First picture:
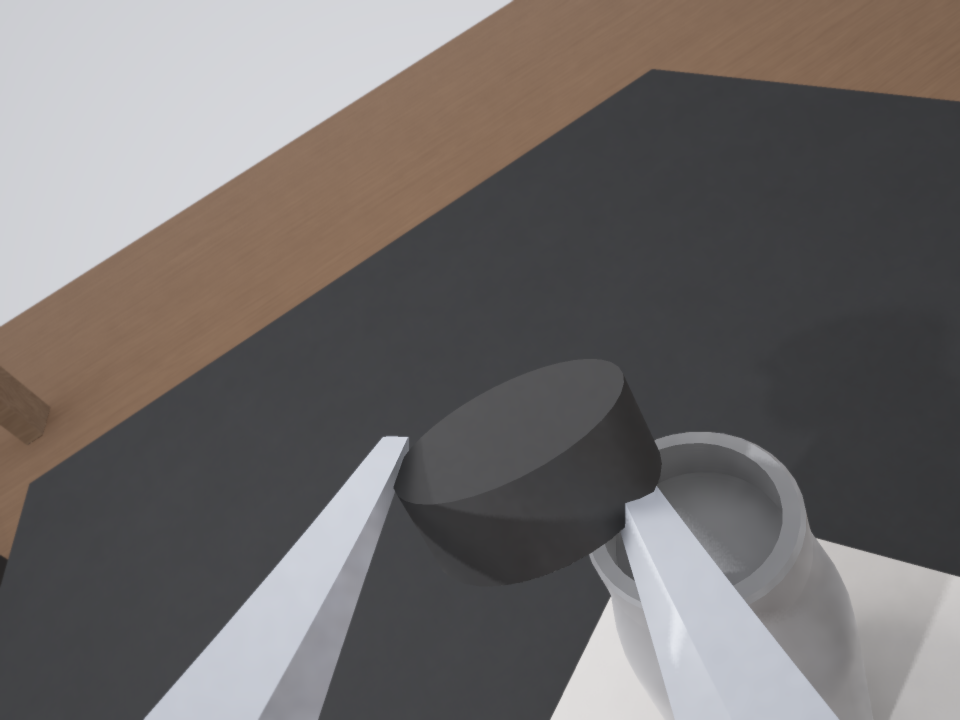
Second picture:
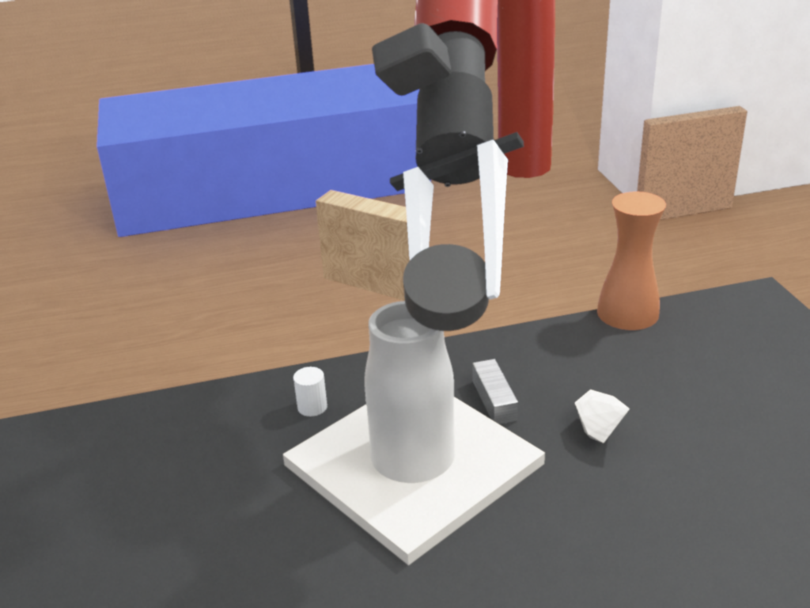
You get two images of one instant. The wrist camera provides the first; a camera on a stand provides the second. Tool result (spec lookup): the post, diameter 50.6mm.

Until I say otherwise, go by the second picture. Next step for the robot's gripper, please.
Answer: Tilt the gripped object's top 21° away from the camera, pivoting on its lower end. Shift the gripped object 27.7 mm left and 4.4 mm away from the camera. Then slide it straight on.
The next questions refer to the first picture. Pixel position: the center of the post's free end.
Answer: [686, 512]
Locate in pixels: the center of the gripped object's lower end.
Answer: [544, 498]
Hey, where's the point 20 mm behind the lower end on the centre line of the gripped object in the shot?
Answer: [505, 425]
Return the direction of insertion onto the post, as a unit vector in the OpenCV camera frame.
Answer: [0.42, 0.70, 0.57]
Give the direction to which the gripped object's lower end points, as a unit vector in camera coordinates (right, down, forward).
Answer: [0.45, 0.86, 0.24]
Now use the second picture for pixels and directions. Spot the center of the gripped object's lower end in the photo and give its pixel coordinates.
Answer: [446, 296]
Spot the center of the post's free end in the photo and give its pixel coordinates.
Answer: [405, 320]
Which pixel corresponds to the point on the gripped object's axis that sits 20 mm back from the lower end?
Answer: [446, 278]
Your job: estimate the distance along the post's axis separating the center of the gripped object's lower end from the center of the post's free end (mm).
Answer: 20.5 mm
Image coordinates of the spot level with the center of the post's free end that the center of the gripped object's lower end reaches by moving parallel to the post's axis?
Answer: [447, 322]
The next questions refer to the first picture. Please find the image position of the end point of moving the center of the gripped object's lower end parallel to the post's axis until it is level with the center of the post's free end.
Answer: [574, 546]
